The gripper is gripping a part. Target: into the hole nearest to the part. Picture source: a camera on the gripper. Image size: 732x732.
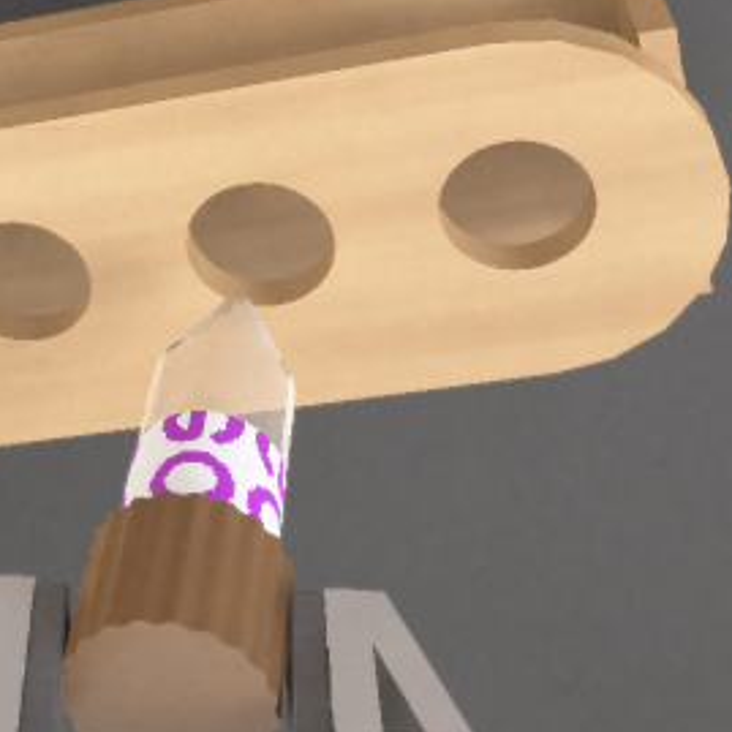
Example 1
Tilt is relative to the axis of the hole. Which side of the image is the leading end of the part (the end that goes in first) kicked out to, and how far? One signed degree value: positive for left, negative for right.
-4°

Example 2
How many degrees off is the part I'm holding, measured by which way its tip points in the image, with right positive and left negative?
4°

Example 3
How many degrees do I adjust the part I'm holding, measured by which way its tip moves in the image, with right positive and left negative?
-4°

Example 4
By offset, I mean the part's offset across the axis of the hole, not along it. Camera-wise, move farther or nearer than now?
Nearer

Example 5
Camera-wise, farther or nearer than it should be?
Farther

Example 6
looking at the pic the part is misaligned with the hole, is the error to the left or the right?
to the left
